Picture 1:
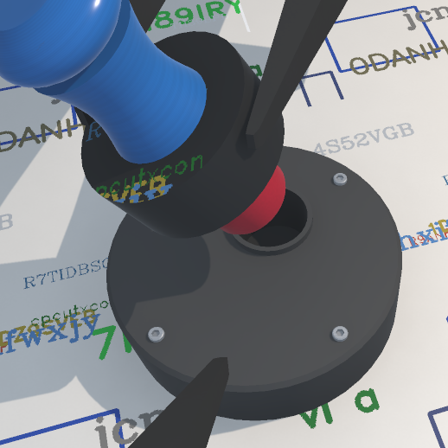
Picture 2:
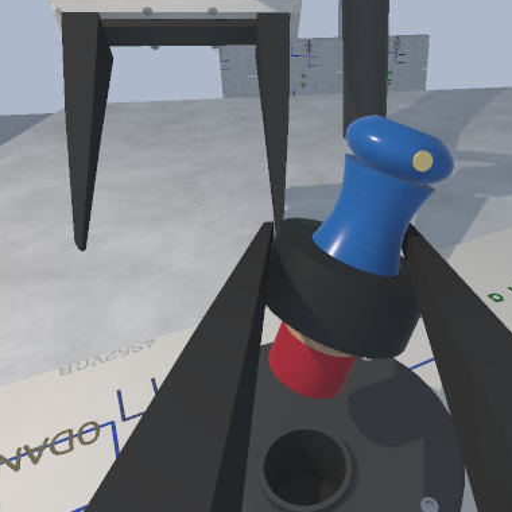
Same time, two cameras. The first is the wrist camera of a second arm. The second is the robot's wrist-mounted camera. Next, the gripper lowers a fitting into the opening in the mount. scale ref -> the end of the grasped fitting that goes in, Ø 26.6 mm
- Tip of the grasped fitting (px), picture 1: (250, 197)
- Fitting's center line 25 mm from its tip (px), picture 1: (203, 154)
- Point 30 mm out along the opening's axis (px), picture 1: (260, 158)
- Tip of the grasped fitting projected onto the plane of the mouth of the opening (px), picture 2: (306, 429)

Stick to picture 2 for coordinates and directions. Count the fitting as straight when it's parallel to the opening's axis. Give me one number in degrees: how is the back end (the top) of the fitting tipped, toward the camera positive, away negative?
-11°

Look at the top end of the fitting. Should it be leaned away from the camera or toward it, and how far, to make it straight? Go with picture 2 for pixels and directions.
Toward the camera, 11 degrees
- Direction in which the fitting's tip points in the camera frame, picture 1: [0.40, 0.34, 0.85]
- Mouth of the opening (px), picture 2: (304, 464)

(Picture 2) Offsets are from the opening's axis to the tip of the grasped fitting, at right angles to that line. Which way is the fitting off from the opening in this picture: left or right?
right
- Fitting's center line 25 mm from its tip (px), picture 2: (332, 305)
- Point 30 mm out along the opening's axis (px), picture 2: (302, 395)
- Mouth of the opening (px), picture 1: (270, 215)

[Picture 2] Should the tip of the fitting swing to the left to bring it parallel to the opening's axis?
No
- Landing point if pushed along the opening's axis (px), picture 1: (259, 245)
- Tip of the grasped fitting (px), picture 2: (305, 371)
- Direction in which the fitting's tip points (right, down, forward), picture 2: [-0.35, 0.92, 0.19]

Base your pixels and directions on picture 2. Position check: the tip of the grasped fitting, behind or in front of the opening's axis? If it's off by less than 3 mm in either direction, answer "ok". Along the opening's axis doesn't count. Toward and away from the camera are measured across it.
Behind

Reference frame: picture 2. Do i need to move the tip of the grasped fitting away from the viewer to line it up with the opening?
No
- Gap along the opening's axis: 26.3 mm

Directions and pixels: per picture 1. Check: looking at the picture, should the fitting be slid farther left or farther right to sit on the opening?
Farther right
